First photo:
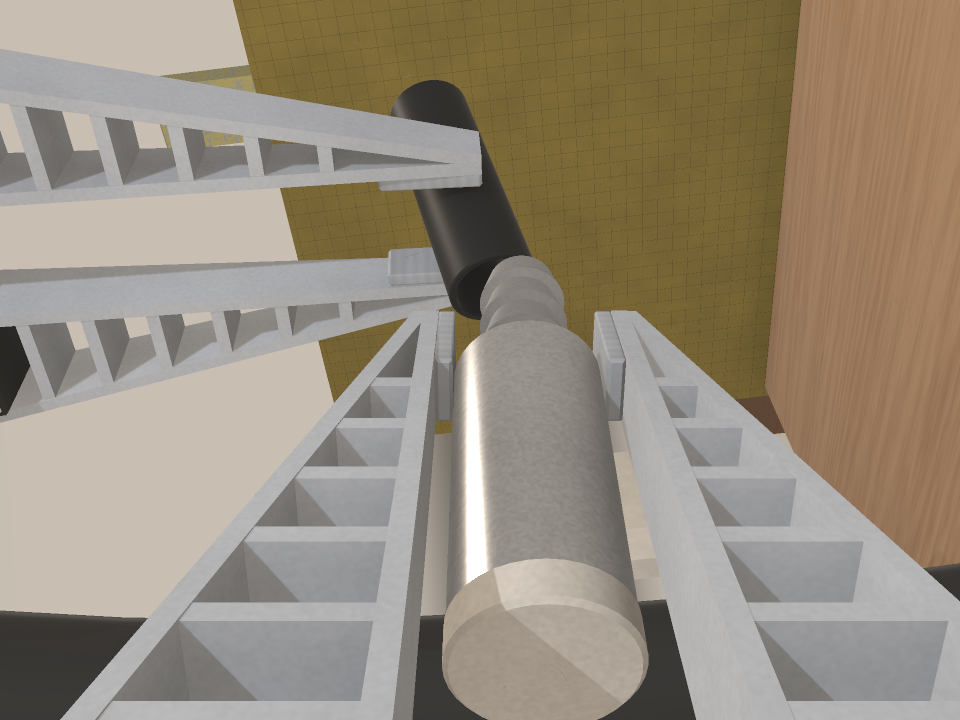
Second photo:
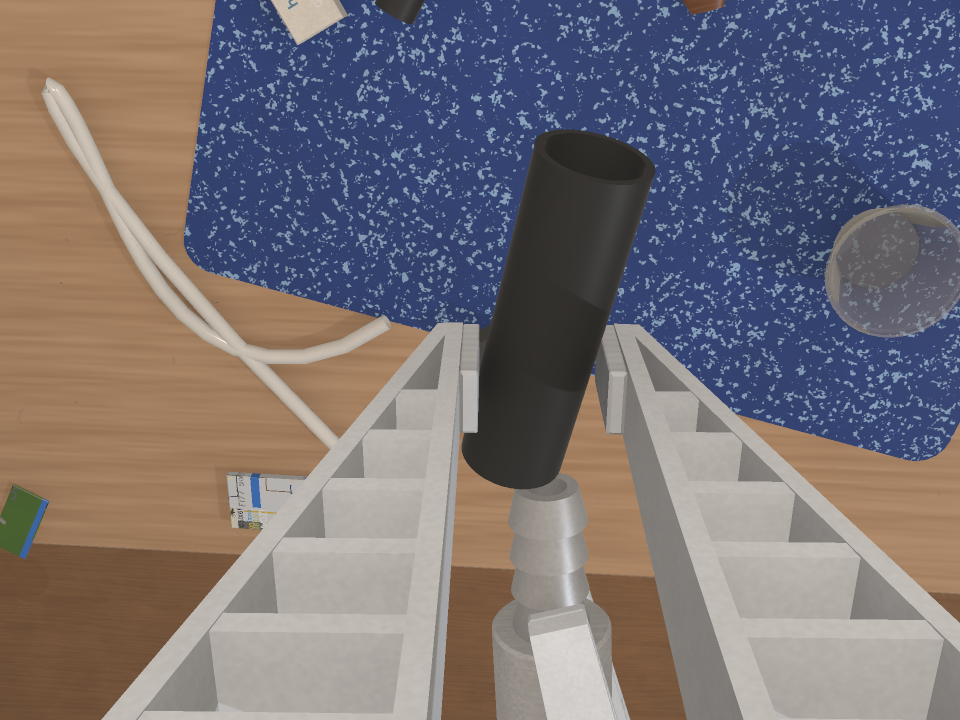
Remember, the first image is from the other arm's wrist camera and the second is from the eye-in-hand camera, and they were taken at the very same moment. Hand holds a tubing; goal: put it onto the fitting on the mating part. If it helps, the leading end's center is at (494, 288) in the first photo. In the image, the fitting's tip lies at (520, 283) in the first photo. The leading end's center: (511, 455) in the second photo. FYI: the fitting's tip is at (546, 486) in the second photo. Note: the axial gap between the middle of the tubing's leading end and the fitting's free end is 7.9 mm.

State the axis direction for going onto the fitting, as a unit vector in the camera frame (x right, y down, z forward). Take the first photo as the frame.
[0.00, 0.57, -0.82]
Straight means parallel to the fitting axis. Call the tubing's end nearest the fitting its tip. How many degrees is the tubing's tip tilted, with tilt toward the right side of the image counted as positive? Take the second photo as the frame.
-14°
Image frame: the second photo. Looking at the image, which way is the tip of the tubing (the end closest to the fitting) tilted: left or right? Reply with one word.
left
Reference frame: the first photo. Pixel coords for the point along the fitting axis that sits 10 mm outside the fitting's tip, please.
(518, 253)
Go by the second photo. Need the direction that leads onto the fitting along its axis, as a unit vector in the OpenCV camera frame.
[0.05, 0.94, 0.35]
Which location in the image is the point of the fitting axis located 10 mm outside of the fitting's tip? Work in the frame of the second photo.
(545, 431)
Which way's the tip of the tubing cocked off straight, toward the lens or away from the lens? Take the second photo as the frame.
Away
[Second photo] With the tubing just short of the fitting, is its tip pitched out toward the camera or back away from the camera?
Back away from the camera
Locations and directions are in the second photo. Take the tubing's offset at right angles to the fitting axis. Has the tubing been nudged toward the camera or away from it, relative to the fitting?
Toward it
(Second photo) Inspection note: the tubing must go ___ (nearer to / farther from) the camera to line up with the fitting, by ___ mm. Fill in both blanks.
Farther from, 4.4 mm
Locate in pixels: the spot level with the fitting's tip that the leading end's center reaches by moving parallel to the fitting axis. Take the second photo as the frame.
(513, 499)
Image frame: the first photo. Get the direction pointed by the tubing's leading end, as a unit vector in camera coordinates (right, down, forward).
[0.25, 0.73, -0.63]
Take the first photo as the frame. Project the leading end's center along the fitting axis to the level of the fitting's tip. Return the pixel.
(495, 313)
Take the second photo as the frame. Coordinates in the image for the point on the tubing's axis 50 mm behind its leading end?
(591, 170)
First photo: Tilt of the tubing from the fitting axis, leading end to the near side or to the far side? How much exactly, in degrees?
Far side, 15 degrees
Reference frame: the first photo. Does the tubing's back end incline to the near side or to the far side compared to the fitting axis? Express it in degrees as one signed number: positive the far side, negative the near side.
-15
